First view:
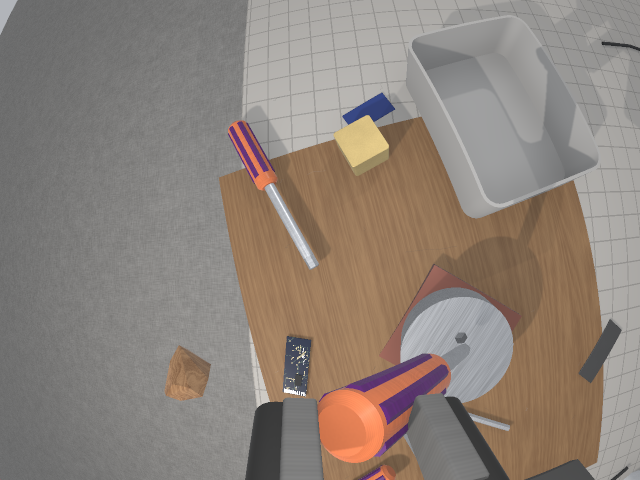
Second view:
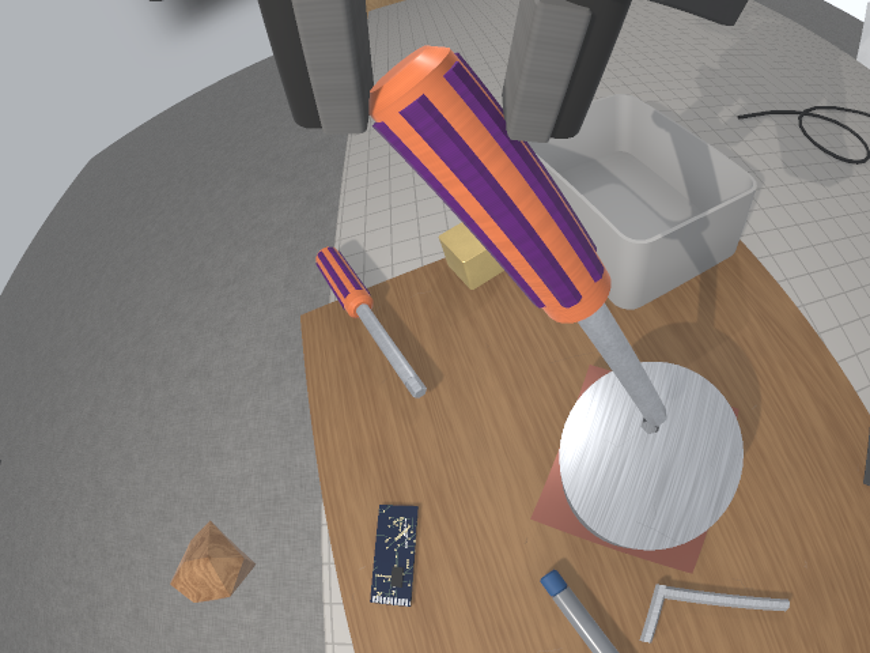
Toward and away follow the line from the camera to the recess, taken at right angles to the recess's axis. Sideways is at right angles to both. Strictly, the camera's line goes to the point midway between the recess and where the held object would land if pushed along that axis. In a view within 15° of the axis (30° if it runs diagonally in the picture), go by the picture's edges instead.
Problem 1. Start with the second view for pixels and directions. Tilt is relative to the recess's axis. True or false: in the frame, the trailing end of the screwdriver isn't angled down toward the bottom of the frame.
True
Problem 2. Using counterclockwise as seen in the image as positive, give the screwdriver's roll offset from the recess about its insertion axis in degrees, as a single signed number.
23
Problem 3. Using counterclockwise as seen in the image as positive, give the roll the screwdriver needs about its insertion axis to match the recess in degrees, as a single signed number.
-23
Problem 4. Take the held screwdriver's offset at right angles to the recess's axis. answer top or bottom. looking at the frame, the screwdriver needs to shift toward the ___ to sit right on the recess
top
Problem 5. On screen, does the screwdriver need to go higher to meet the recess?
Yes
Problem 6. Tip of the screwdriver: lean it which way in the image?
Left
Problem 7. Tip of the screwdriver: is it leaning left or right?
Right.
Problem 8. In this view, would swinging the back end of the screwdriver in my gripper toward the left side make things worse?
Yes
